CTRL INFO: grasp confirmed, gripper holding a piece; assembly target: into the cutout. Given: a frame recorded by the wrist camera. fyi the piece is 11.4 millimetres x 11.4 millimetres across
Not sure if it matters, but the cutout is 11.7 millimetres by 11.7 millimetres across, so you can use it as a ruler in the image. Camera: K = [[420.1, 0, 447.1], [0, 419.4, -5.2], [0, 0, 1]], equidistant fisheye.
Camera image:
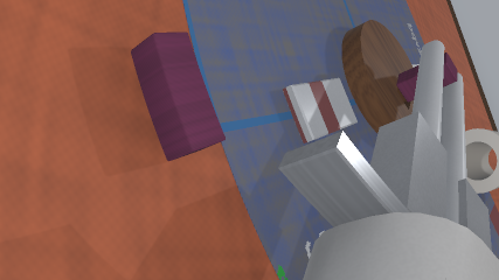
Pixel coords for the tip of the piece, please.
(403, 88)
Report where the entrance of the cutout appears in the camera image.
(404, 95)
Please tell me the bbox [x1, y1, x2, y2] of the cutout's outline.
[396, 80, 411, 110]
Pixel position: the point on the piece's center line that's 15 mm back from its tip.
(430, 76)
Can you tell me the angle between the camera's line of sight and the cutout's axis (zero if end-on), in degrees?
70
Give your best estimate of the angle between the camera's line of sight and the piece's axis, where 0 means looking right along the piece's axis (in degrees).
70
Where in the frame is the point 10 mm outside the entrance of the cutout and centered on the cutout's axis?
(422, 87)
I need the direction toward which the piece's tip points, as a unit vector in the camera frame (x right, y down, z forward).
[-0.89, 0.44, 0.16]
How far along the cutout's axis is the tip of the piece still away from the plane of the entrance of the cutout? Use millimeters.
1.3 mm
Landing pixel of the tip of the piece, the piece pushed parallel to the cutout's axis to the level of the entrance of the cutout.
(400, 89)
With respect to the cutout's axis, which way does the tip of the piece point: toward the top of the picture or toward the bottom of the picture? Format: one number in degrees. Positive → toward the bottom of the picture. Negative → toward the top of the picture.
0
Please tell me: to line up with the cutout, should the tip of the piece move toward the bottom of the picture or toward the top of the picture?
down
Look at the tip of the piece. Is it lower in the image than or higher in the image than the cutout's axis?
higher
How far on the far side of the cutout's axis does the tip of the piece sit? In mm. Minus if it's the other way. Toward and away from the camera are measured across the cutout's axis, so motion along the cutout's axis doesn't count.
-1.5
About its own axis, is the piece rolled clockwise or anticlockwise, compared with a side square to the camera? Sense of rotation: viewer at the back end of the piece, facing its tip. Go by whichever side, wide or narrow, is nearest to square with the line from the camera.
anticlockwise
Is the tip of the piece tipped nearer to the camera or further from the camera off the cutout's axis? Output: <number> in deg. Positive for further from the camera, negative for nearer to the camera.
0
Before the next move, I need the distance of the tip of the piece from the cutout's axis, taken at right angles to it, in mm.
3.7
